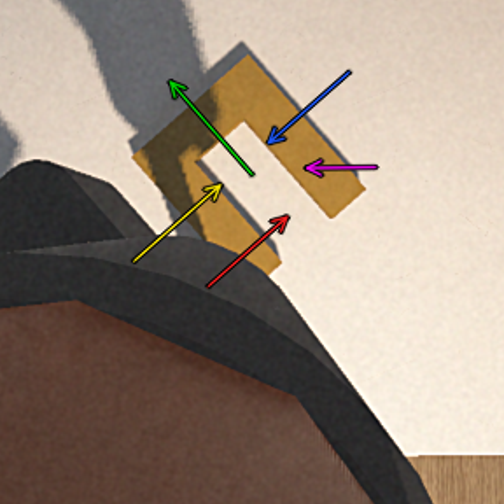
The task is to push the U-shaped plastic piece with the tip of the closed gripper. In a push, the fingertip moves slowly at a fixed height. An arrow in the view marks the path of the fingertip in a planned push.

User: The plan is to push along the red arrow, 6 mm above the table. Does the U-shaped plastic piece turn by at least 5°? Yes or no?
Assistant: Yes
